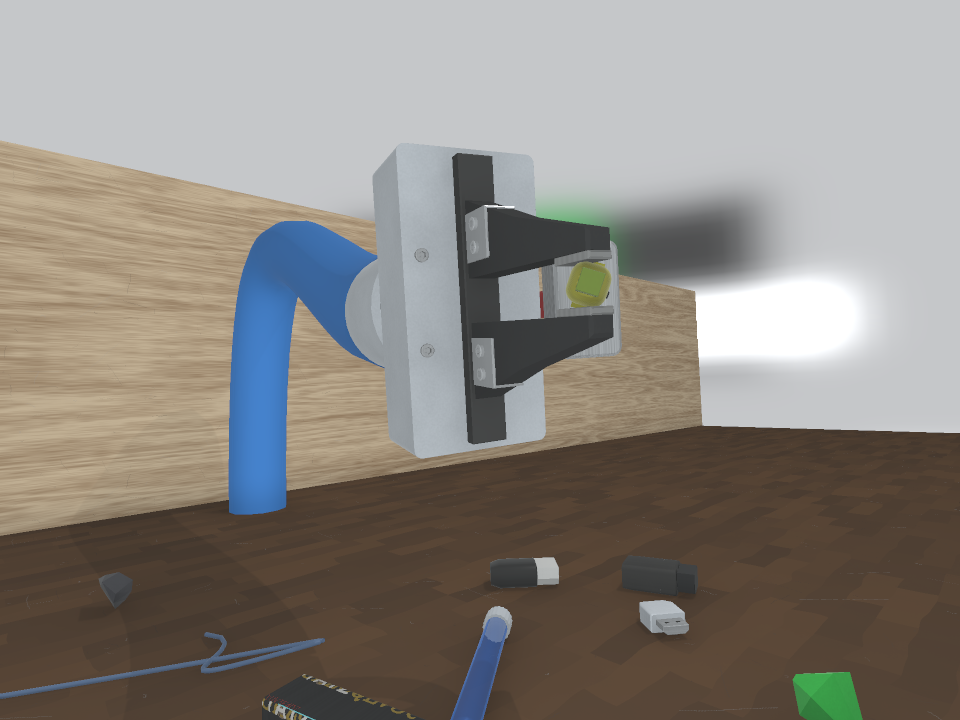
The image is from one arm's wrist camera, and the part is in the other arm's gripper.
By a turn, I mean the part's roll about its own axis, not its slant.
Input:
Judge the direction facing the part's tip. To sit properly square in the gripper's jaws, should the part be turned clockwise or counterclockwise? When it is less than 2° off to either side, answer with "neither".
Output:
counterclockwise
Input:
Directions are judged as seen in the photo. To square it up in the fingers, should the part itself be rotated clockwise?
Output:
no
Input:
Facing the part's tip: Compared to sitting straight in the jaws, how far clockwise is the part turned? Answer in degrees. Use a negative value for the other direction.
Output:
21
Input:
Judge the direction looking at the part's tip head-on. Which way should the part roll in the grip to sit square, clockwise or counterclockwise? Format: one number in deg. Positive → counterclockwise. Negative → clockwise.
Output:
21
